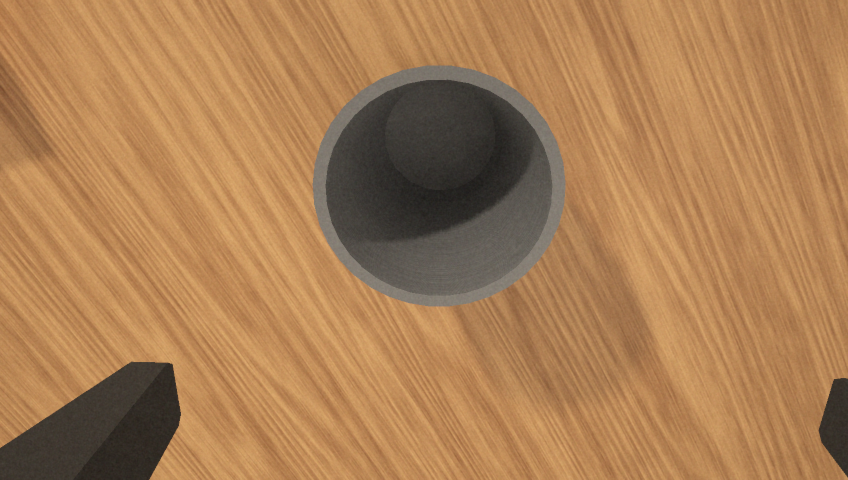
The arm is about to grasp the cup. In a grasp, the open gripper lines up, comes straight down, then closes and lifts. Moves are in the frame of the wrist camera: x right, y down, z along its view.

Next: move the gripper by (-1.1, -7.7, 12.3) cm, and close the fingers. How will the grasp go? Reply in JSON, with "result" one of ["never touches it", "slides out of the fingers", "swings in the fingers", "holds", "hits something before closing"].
{"result": "holds"}
